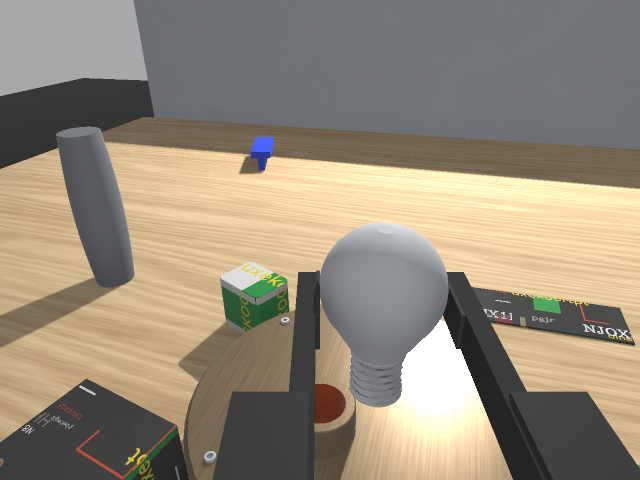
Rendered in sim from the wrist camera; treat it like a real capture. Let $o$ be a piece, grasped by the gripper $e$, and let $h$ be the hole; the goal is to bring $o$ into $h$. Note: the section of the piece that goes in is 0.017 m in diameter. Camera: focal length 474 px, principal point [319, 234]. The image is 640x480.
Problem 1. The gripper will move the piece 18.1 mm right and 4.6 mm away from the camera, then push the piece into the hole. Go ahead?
Not yet. That move goes the wrong way. Shift the piece 18.1 mm left and 4.6 mm away from the camera. Then guide it straight in.

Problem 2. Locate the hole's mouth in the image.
[319, 402]

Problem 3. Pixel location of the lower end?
[375, 388]

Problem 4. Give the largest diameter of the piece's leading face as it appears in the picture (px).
49 px

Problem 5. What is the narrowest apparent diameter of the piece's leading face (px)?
35 px

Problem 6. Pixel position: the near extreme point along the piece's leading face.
[376, 407]

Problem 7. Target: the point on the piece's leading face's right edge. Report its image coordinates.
[400, 389]

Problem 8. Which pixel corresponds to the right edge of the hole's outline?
[345, 403]

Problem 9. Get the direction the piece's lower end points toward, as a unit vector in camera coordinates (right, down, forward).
[0.00, 0.90, 0.44]

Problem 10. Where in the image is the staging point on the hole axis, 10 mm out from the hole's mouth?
[319, 380]

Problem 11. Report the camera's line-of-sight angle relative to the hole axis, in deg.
43°

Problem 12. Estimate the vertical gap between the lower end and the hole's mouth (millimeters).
11.7 mm

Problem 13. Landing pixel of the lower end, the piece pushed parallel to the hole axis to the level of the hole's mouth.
[374, 415]
